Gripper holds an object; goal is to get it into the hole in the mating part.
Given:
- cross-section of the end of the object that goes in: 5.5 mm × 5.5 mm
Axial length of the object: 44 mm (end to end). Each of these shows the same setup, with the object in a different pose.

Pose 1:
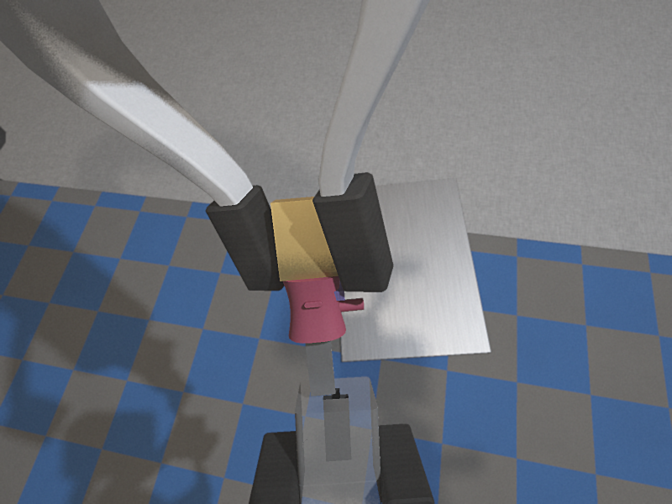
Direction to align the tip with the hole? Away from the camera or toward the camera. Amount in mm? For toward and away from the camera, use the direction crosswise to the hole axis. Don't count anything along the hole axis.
Away, 1.2 mm
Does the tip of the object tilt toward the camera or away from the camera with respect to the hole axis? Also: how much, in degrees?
Away, 10°
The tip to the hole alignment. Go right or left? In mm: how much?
Right, 2.8 mm
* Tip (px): (323, 388)
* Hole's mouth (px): (335, 393)
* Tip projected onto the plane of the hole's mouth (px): (323, 396)

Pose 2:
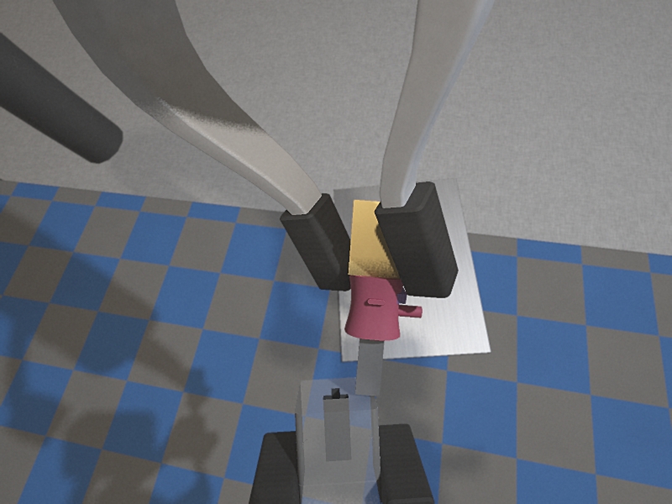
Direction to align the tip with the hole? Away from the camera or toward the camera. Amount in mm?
Away, 0.3 mm
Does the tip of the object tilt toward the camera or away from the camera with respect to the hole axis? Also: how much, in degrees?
Away, 5°
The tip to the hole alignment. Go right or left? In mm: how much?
Left, 7.4 mm
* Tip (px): (366, 389)
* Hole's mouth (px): (335, 393)
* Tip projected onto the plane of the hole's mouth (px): (367, 392)

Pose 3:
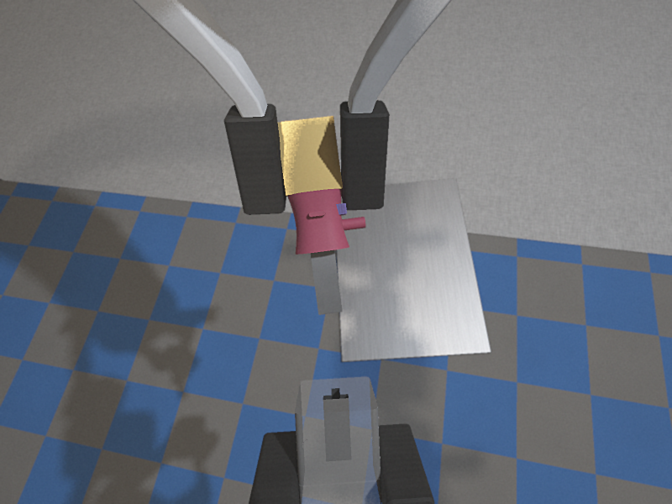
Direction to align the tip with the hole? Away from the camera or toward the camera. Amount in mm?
Toward, 1.3 mm
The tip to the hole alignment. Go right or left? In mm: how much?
Right, 0.3 mm
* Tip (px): (330, 311)
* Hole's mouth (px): (335, 393)
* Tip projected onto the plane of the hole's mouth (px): (334, 391)

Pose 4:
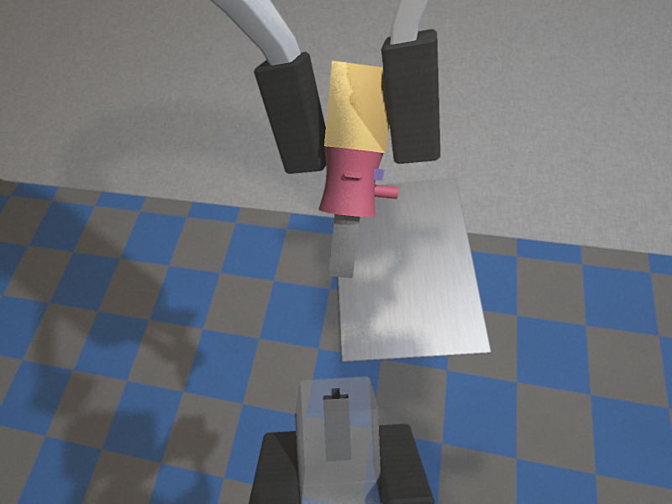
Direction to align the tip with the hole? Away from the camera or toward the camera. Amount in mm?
0.0 mm
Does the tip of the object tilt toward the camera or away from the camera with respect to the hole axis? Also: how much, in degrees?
Away, 11°
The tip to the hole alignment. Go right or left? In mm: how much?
Left, 2.3 mm
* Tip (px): (340, 273)
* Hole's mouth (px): (335, 393)
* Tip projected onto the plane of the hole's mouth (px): (345, 392)

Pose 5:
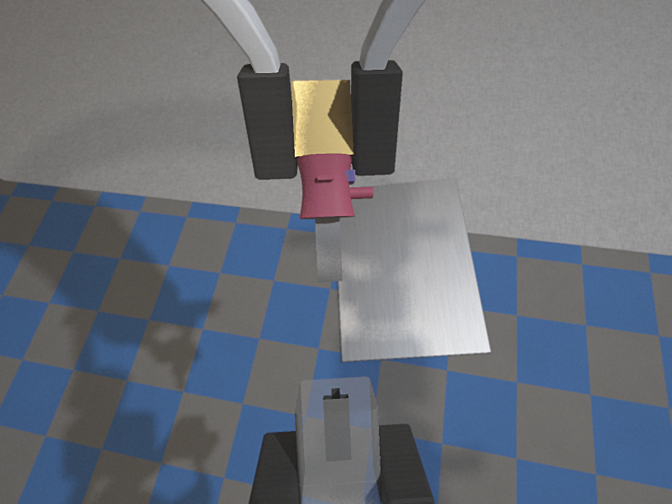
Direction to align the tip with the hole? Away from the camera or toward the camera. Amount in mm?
0.0 mm
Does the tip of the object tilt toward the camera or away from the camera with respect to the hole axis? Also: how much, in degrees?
0°
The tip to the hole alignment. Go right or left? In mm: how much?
0.0 mm
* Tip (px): (330, 280)
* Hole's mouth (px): (335, 393)
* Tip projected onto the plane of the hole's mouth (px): (335, 393)

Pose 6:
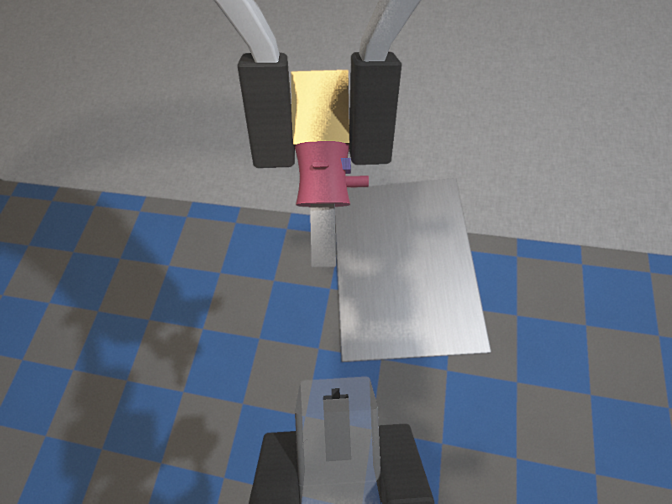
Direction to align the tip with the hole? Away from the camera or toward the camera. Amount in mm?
Toward, 1.7 mm
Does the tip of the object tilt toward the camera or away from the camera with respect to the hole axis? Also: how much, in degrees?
Toward, 1°
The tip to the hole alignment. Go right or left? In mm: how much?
Right, 1.2 mm
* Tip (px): (324, 266)
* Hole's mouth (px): (335, 393)
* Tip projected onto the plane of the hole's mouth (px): (330, 390)

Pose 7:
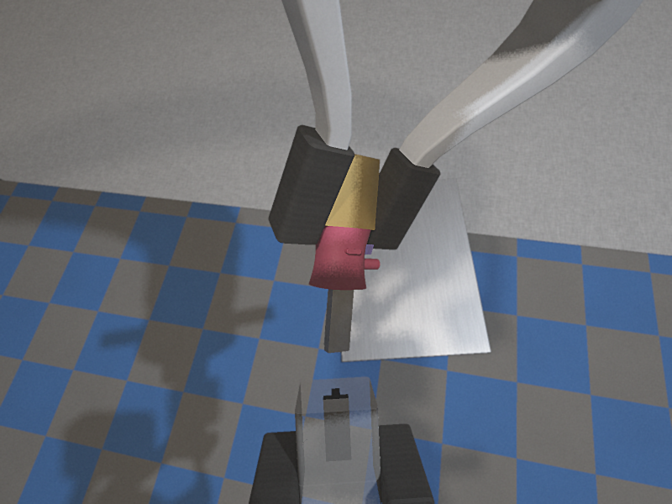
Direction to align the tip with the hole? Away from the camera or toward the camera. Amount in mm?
Away, 1.6 mm
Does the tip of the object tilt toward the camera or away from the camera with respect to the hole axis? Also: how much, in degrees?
Toward, 1°
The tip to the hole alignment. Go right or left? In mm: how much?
Right, 0.2 mm
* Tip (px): (332, 348)
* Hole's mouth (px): (335, 393)
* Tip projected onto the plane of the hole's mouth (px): (335, 396)

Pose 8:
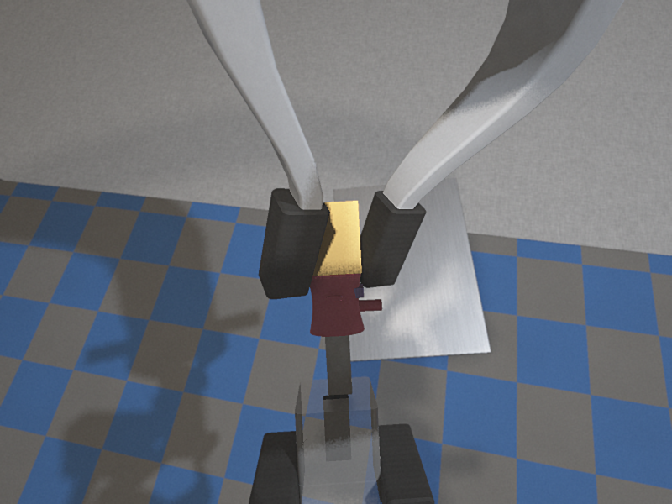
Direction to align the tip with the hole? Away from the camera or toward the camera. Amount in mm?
Toward, 0.2 mm
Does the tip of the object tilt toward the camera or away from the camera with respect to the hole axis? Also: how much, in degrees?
0°
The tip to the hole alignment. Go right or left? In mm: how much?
Left, 1.2 mm
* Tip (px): (340, 389)
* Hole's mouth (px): (335, 393)
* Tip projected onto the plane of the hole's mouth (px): (340, 392)
